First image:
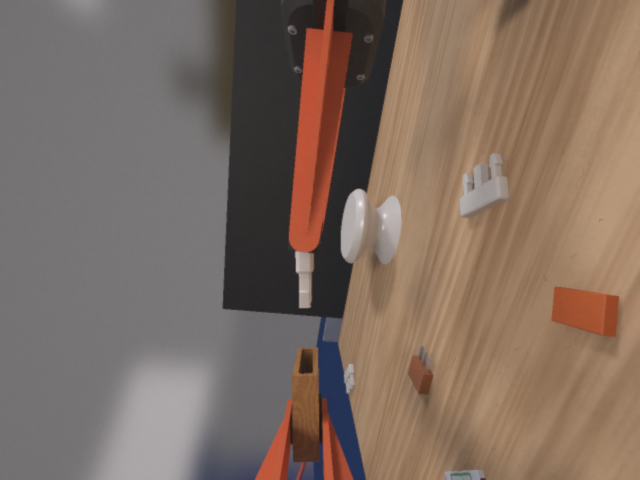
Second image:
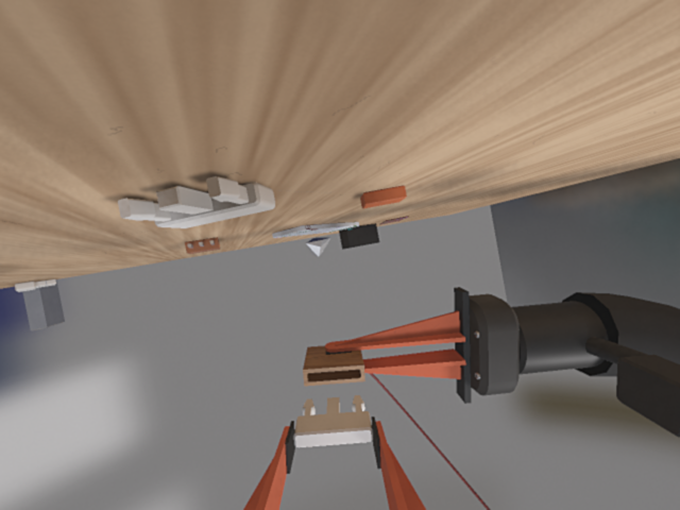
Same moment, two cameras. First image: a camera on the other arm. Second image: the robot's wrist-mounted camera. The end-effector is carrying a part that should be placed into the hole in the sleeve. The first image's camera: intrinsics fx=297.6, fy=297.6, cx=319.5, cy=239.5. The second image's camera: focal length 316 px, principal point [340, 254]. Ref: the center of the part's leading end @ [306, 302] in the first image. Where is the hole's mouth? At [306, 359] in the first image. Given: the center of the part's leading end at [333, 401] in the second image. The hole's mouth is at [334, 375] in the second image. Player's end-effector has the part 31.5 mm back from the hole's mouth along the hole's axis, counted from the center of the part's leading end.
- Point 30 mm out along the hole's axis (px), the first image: [306, 305]
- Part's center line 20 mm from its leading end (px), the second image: [333, 422]
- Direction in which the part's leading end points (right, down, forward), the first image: [0.02, 1.00, -0.05]

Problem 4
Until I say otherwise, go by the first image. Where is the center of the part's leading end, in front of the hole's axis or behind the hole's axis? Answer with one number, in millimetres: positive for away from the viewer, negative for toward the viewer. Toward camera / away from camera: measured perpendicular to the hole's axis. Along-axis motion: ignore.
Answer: +0.3
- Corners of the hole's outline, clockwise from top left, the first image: [302, 349], [313, 348], [312, 373], [298, 373]
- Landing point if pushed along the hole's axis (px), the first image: [306, 359]
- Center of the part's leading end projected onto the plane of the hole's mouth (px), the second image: [333, 375]
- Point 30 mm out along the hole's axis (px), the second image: [334, 399]
